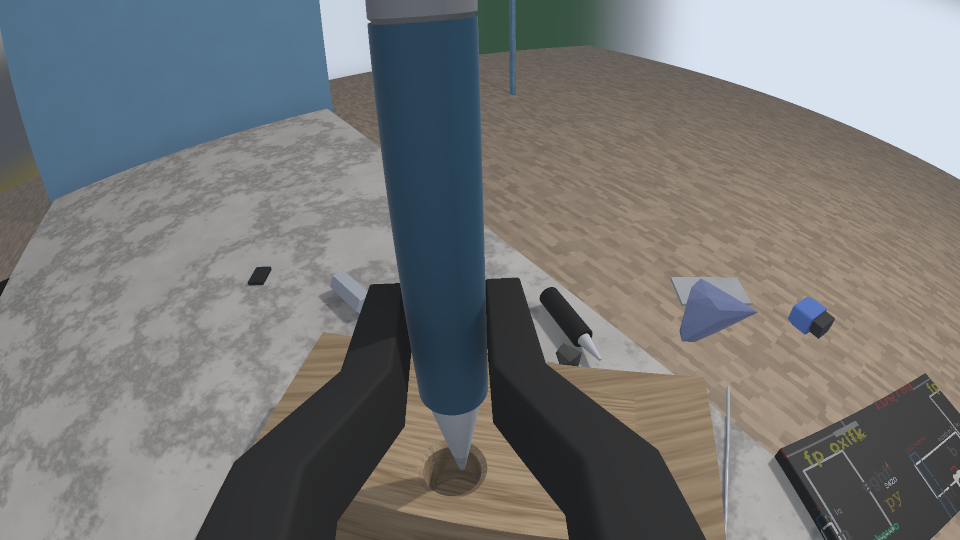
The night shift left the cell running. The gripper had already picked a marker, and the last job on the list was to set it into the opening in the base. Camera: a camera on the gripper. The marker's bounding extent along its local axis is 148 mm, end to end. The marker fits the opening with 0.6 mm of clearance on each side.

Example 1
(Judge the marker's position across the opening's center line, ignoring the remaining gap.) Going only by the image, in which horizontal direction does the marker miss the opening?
Rightward
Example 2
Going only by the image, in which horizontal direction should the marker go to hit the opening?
Leftward
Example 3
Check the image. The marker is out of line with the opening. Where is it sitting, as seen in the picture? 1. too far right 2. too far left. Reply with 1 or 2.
1
